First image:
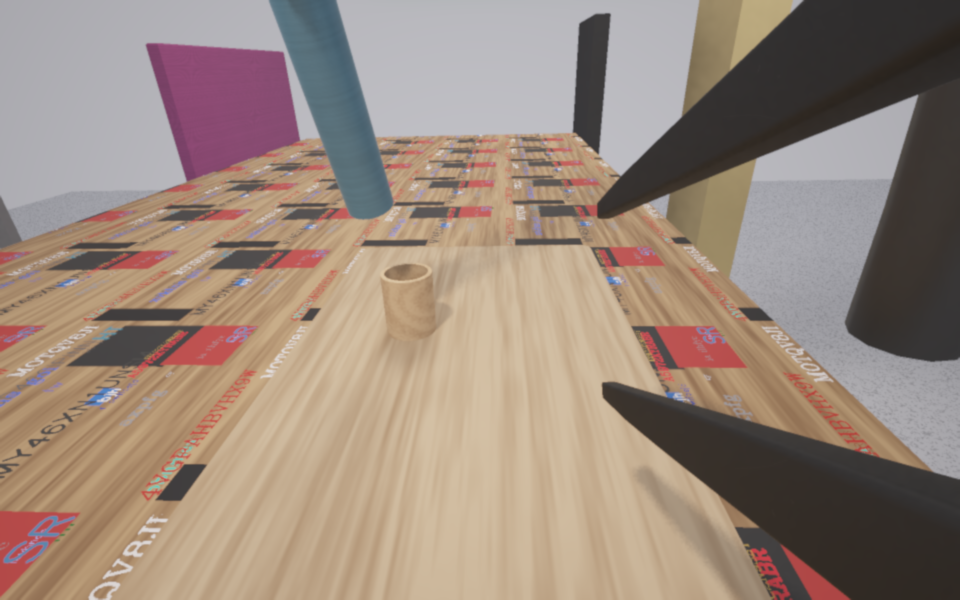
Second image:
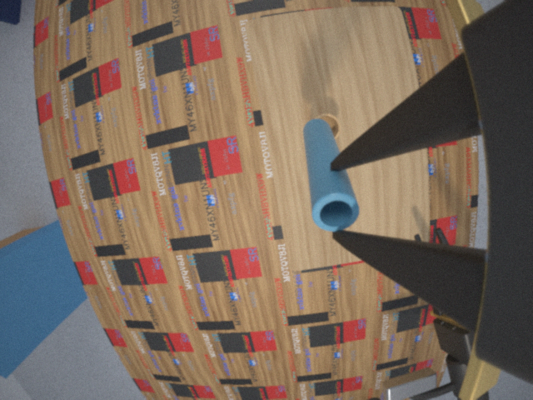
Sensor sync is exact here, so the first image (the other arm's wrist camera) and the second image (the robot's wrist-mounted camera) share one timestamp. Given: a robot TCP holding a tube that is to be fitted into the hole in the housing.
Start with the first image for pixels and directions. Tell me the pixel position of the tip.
[370, 205]

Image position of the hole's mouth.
[406, 272]

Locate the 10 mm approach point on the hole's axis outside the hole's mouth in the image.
[404, 258]

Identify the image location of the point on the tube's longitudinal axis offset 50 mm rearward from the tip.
[346, 130]

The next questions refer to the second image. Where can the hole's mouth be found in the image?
[326, 128]

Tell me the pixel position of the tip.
[317, 132]

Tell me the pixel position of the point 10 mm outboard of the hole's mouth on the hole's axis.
[327, 127]

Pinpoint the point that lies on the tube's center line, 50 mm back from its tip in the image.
[322, 152]

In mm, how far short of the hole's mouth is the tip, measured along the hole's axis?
46.7 mm

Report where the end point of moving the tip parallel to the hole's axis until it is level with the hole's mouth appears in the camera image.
[312, 131]

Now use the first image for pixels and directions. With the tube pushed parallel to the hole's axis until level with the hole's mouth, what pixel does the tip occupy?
[379, 273]

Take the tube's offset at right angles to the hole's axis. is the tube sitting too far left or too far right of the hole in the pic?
too far left

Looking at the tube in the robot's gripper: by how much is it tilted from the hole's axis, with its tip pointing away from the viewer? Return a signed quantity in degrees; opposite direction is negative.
+18.8

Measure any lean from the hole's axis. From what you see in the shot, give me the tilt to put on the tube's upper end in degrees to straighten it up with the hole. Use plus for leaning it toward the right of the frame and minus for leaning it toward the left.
8.7°

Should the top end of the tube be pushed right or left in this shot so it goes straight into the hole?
Right.

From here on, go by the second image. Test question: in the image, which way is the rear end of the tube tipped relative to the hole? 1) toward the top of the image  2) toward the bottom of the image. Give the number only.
2

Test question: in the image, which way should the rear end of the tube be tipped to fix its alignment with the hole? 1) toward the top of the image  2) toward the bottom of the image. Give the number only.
1
